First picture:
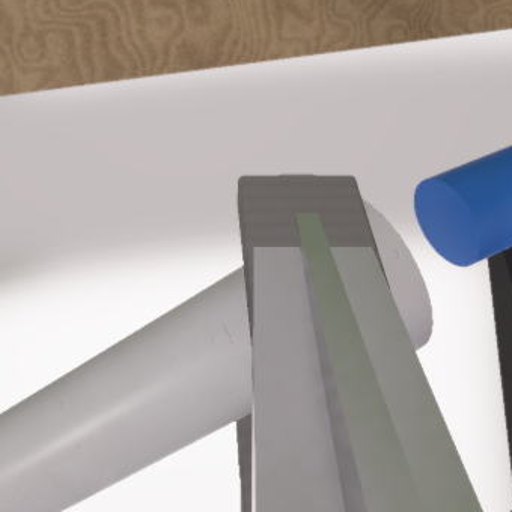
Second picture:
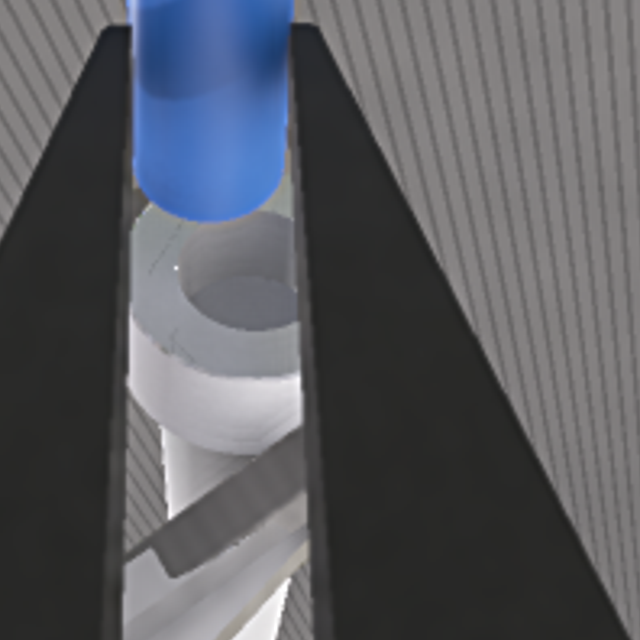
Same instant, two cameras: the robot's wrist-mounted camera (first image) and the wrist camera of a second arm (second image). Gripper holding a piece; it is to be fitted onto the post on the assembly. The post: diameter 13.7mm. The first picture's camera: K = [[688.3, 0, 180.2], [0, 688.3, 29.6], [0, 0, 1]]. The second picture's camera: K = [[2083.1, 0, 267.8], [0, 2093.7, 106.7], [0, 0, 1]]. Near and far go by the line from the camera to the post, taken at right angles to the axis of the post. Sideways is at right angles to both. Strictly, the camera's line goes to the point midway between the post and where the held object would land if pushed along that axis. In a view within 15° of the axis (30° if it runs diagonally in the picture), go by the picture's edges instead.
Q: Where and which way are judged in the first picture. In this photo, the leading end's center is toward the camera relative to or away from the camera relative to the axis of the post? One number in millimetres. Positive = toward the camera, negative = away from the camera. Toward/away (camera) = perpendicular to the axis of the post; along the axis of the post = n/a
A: -5.8

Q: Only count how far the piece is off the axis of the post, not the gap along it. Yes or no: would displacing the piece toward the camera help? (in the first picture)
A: Yes

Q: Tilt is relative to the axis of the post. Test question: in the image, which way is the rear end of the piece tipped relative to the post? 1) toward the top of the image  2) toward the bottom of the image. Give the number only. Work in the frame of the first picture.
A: 2

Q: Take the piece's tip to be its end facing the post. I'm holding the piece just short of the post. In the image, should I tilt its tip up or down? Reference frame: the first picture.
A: Down

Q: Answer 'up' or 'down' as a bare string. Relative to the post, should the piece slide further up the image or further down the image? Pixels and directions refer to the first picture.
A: up

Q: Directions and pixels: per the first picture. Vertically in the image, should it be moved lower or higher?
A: Higher

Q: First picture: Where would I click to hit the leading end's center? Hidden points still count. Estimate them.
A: (372, 266)

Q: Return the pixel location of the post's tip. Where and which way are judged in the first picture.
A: (445, 222)

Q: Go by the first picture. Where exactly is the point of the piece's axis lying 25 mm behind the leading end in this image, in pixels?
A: (232, 345)

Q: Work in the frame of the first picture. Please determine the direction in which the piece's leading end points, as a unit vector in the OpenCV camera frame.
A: [0.88, -0.32, 0.36]

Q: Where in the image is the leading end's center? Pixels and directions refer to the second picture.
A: (253, 269)

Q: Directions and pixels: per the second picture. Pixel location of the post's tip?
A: (208, 159)

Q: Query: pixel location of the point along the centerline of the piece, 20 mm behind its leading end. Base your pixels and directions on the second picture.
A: (244, 392)

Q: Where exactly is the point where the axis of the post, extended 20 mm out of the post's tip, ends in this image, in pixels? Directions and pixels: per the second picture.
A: (207, 280)

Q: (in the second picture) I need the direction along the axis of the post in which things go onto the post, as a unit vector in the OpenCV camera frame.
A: [0.03, -0.61, -0.79]

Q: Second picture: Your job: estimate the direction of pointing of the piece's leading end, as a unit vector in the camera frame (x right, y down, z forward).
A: [0.05, -0.67, -0.74]

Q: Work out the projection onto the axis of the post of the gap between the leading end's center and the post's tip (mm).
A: 11.5 mm

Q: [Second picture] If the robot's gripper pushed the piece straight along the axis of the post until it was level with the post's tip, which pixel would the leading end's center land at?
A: (256, 198)

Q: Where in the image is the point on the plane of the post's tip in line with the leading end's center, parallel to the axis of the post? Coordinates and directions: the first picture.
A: (431, 241)

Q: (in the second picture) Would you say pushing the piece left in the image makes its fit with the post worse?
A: No

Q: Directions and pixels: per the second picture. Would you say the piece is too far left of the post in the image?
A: No
